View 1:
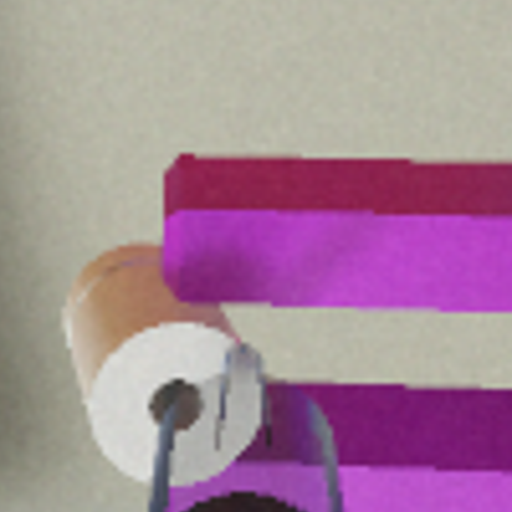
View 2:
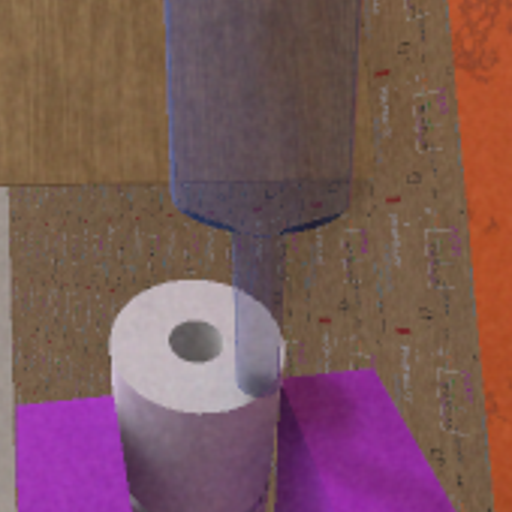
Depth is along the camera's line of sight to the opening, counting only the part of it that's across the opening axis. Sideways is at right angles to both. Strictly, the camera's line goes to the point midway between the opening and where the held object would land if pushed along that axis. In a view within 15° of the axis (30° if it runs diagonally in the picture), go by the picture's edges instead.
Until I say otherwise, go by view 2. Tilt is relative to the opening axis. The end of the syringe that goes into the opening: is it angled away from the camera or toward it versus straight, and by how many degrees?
Toward the camera, 12°
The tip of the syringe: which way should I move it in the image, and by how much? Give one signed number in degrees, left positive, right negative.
3°
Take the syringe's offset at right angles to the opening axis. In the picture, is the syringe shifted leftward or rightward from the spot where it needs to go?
It's shifted rightward.
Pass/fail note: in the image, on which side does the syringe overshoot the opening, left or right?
Right
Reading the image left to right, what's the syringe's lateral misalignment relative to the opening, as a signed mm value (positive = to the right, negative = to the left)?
+6.0 mm
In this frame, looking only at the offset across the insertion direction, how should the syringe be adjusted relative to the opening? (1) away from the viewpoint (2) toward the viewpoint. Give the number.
1
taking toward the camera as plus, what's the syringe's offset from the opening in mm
+4.9 mm
